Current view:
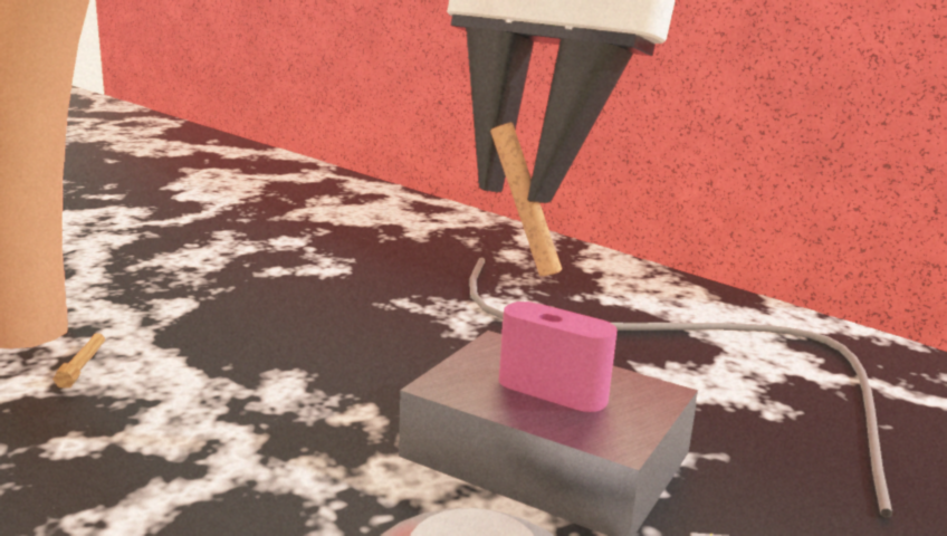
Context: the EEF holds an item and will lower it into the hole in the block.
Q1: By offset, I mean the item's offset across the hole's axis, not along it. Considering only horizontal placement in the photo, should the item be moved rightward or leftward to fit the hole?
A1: It should be moved rightward.
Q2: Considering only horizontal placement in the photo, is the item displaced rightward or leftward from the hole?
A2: It's displaced leftward.
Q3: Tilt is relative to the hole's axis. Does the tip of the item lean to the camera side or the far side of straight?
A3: It leans to the camera side, by 12°.
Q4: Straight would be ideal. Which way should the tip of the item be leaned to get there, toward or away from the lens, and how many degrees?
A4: Away from the lens, 12°
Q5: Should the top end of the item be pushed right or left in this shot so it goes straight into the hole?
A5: Right.
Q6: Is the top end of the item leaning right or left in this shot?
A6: Left.
